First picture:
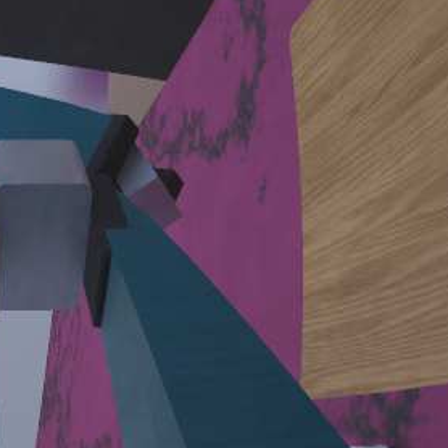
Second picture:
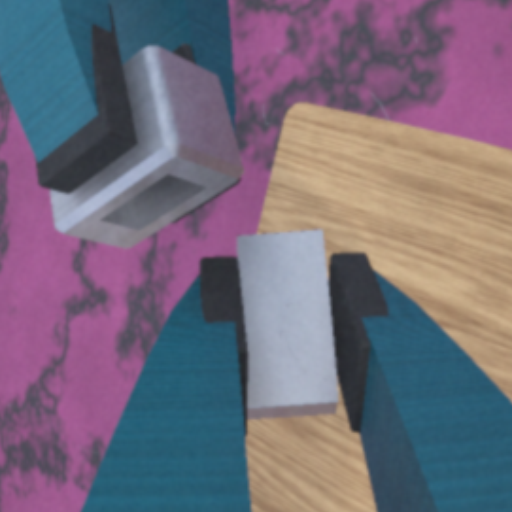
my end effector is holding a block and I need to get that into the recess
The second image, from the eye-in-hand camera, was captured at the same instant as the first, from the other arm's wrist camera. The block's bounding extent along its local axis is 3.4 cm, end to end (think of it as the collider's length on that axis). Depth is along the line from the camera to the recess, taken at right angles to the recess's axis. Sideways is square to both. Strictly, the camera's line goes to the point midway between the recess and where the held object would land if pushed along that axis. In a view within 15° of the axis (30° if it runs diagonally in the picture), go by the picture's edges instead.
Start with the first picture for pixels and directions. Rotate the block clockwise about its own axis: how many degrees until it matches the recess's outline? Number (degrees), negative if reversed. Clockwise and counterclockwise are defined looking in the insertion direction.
-36

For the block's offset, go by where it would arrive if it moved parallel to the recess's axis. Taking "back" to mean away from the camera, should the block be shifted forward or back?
forward

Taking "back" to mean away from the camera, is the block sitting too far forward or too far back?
too far back

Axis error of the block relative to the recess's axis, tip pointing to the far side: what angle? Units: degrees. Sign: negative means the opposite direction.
9

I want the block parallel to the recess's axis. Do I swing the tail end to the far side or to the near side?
Far side

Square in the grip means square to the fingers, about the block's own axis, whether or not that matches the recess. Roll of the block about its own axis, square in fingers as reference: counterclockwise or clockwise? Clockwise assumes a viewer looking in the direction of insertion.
Counterclockwise

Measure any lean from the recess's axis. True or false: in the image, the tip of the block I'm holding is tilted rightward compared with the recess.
True

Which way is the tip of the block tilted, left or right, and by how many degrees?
Right, 6 degrees
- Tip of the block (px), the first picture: (156, 207)
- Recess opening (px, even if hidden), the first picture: (30, 203)
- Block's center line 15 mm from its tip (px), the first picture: (134, 173)
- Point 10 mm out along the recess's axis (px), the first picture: (27, 182)
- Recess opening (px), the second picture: (152, 204)
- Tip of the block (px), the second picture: (280, 242)
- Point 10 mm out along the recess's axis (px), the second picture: (163, 256)
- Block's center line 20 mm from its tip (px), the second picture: (286, 337)
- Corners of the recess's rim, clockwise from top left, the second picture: (99, 220), (167, 173), (207, 187), (139, 230)
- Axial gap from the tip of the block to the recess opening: 2.9 mm
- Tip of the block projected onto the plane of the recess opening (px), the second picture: (276, 229)
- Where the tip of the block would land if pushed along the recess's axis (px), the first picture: (158, 213)
